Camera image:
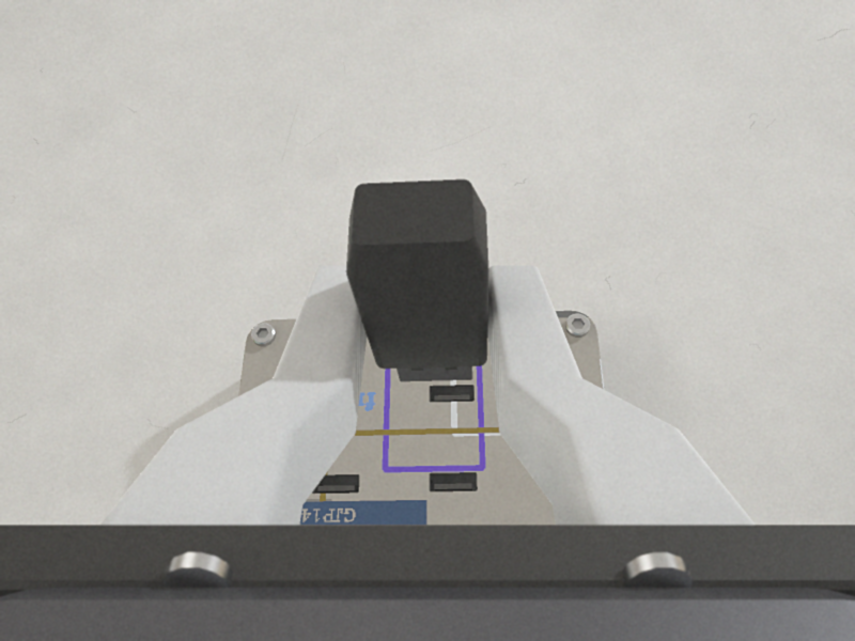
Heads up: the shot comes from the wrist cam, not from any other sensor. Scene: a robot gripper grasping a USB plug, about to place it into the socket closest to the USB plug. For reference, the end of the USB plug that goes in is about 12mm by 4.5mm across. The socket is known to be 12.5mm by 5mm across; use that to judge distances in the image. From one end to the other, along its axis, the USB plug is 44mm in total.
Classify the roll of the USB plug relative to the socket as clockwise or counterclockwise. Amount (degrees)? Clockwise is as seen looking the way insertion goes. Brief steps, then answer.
Across its bottom, its midline runs from [399, 369] to [472, 367]
Matched to the socket, that would run from [399, 369] to [472, 367]
So it's rolled about 0°
So: 0°
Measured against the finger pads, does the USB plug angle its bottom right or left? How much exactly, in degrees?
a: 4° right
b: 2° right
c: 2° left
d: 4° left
a
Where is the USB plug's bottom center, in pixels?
[436, 368]
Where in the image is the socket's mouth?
[453, 482]
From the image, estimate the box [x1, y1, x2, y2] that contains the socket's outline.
[428, 472, 477, 492]
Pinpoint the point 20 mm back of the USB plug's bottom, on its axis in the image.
[427, 313]
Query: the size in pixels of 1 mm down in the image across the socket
3.9
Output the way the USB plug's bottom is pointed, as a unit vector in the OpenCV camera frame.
[0.07, 0.45, 0.89]
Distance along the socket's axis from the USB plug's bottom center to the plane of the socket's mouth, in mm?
Unclear from nearly end-on: roughly 72 to 91 mm. A look from the side would help.
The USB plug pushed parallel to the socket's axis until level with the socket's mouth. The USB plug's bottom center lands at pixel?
[453, 482]
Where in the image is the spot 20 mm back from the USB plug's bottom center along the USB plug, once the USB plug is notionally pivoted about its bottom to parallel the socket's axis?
[427, 313]
